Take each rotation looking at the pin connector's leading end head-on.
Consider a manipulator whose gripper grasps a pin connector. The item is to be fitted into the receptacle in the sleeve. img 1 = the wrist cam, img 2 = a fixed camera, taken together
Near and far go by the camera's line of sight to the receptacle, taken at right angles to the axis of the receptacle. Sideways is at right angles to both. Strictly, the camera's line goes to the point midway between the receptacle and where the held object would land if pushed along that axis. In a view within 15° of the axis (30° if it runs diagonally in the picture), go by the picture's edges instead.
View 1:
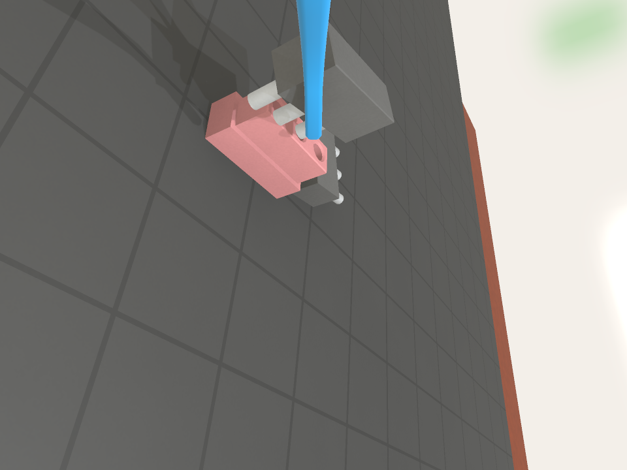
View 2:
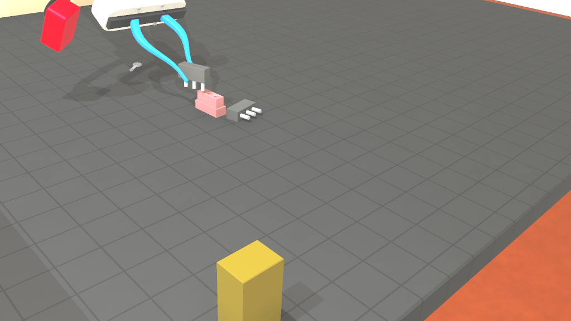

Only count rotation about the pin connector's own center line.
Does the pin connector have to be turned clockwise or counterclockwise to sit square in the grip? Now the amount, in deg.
counterclockwise, 17.2°
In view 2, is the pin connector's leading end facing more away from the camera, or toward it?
away
